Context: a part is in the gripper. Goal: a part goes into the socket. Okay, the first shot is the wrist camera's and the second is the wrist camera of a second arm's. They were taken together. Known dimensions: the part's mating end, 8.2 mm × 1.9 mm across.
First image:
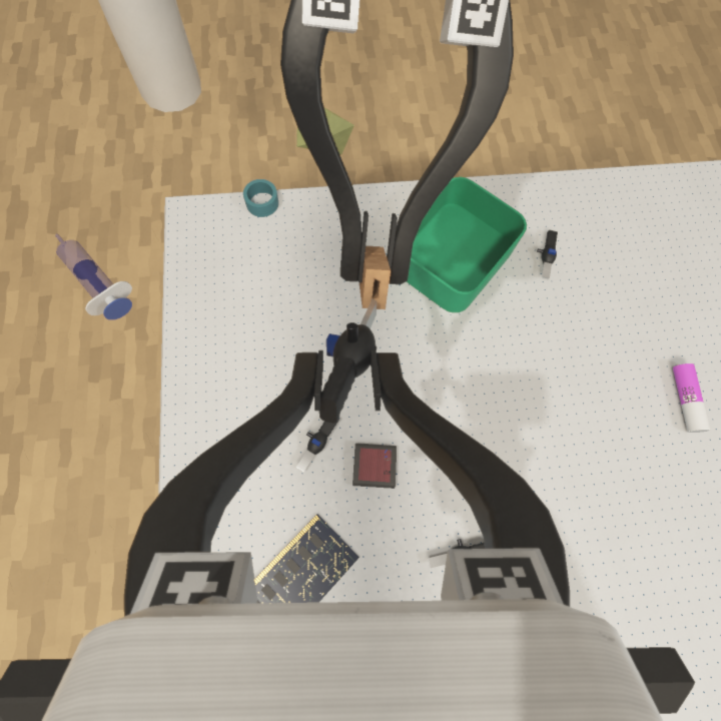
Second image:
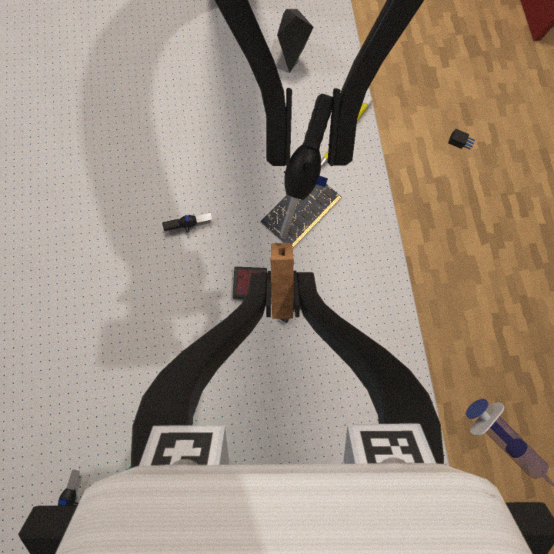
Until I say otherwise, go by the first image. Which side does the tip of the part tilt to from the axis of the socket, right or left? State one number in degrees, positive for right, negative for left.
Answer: +20

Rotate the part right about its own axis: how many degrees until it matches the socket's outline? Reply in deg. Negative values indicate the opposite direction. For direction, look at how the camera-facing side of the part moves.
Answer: +4

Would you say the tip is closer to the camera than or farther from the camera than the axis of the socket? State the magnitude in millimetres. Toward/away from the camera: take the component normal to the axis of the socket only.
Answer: Farther, 5 mm

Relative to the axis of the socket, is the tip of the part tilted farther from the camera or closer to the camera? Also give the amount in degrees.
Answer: Closer, 6°

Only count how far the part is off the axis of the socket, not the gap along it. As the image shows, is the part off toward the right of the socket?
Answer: No
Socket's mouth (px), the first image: (376, 289)
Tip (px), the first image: (374, 307)
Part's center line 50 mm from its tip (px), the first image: (335, 393)
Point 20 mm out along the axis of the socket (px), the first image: (380, 311)
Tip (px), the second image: (282, 236)
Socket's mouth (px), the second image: (281, 251)
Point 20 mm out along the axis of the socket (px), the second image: (281, 205)
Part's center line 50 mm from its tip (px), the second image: (319, 117)
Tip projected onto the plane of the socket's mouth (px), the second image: (282, 245)
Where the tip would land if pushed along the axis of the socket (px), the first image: (373, 302)
